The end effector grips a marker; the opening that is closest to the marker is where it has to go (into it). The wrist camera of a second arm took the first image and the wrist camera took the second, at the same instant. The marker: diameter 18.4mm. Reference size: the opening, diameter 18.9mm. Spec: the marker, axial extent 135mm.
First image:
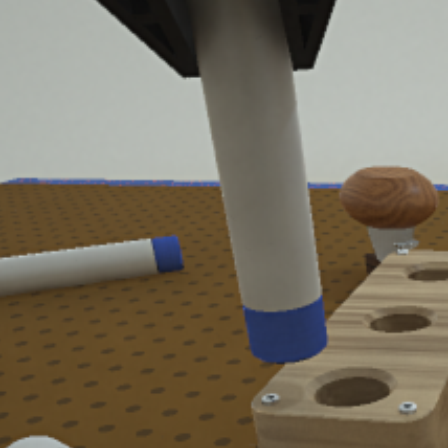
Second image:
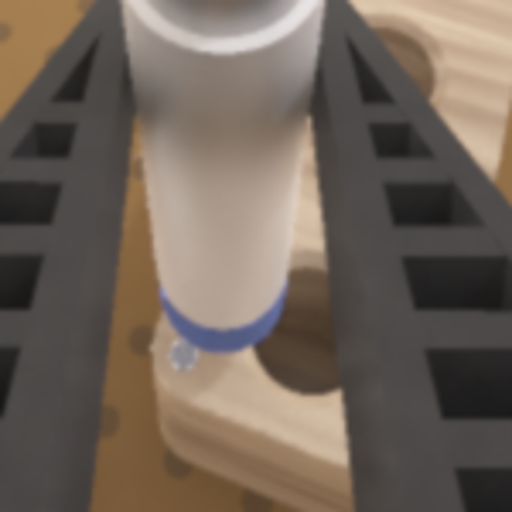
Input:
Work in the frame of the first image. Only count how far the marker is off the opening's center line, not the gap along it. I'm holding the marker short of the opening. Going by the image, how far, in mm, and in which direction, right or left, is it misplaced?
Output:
13.6 mm, left

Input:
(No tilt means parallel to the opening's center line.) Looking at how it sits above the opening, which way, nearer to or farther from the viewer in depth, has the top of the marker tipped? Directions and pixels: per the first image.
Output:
Toward the viewer

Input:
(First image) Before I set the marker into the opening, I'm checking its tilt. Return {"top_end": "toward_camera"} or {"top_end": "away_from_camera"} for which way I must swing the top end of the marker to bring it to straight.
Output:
{"top_end": "away_from_camera"}
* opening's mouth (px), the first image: (351, 386)
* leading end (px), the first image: (290, 348)
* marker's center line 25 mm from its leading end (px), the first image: (274, 248)
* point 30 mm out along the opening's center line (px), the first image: (339, 268)
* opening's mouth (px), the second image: (310, 325)
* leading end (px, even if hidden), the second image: (222, 287)
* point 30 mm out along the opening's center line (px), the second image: (325, 251)
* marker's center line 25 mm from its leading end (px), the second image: (222, 228)
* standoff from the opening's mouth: 1.06 cm
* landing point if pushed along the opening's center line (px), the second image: (221, 312)
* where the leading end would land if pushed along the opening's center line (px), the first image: (295, 388)

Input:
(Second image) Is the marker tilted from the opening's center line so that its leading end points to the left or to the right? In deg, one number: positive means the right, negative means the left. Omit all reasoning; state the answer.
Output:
0
